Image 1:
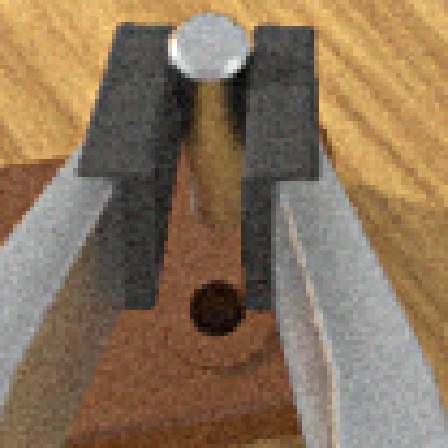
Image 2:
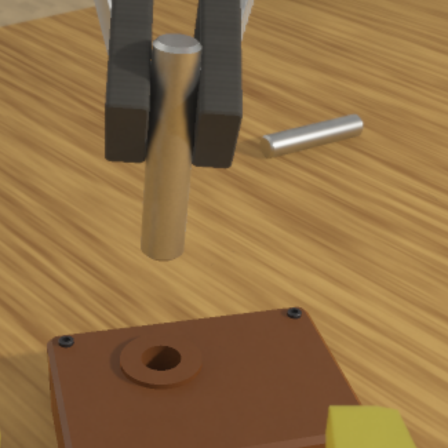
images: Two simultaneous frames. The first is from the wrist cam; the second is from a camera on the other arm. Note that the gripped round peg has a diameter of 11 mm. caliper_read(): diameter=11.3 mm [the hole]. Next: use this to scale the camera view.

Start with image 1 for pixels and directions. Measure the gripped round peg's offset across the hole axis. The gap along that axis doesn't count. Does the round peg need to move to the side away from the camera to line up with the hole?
No
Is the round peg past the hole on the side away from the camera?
Yes
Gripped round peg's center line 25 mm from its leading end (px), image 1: x=217, y=139
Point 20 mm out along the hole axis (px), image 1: x=218, y=271
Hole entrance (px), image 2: x=161, y=357
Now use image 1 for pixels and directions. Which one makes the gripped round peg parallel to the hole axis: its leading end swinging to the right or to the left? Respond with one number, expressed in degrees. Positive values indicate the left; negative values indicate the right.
3
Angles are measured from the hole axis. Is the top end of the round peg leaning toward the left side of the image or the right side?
Left side
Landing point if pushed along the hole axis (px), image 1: x=219, y=282
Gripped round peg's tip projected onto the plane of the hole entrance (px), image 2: x=160, y=369
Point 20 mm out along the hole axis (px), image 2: x=161, y=299
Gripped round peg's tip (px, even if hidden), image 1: x=222, y=204
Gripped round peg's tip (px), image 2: x=161, y=251
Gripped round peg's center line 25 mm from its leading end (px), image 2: x=168, y=162
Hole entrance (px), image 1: x=217, y=308
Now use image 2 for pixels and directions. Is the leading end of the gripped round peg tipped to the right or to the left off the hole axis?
Left
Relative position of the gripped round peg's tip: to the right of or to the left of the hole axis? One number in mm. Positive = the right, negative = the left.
-0.1
